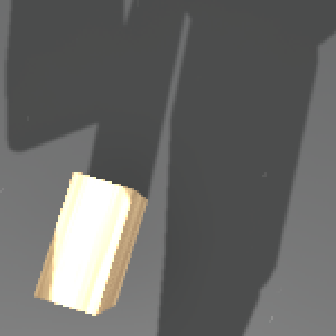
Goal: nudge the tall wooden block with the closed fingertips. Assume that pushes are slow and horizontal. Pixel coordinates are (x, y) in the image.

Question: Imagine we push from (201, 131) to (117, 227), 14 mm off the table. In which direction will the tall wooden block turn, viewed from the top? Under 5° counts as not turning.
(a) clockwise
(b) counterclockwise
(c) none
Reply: c
